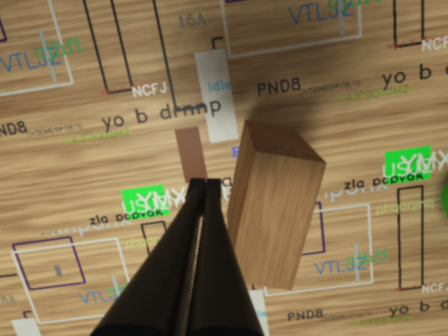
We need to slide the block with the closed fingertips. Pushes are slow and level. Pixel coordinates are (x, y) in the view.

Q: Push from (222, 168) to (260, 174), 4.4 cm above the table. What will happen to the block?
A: It slides, and turns clockwise by about 20° (seen from above).

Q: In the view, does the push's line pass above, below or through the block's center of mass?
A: Above it

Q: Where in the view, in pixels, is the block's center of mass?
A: (264, 192)

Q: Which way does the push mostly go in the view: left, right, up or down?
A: right
